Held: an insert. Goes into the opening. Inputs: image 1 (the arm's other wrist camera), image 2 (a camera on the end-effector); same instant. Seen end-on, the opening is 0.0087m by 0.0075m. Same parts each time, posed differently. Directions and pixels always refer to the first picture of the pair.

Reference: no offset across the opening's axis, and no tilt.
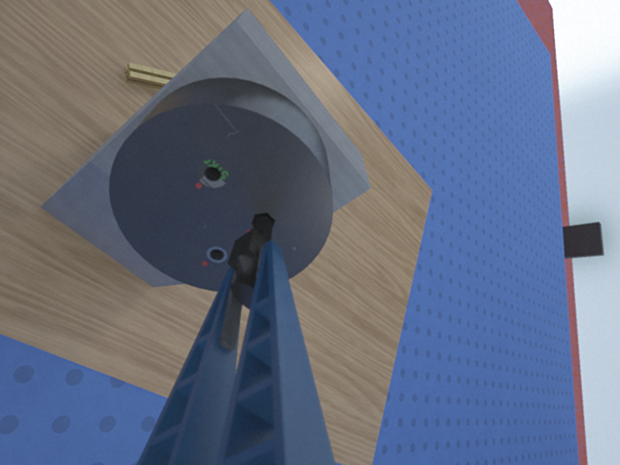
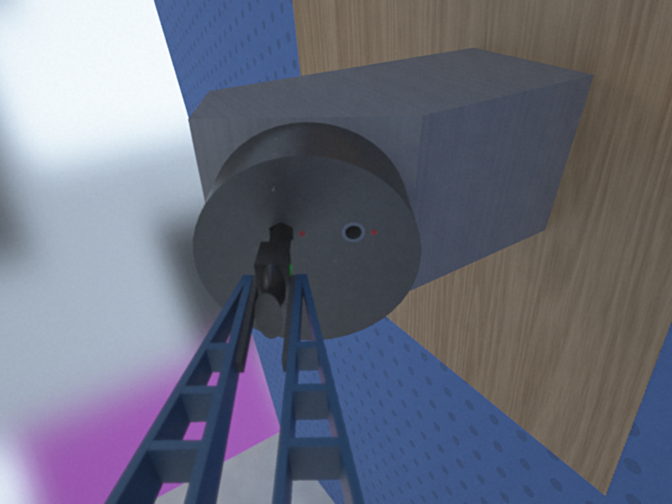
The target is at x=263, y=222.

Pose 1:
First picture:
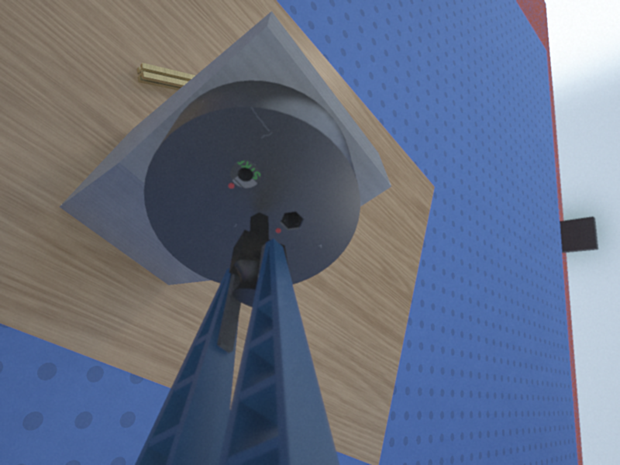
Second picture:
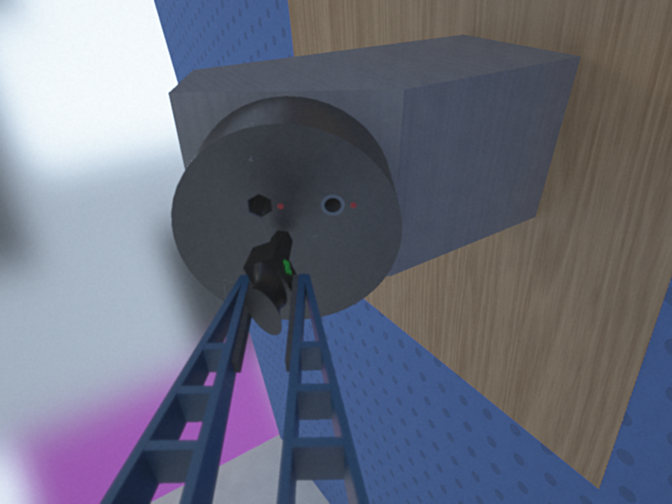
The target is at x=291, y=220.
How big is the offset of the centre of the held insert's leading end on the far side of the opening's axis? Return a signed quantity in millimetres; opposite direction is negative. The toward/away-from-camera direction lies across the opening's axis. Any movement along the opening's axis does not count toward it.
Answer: -2
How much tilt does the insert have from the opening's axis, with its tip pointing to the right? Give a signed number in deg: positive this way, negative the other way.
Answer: -3.7
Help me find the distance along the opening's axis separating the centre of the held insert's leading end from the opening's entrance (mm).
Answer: 5
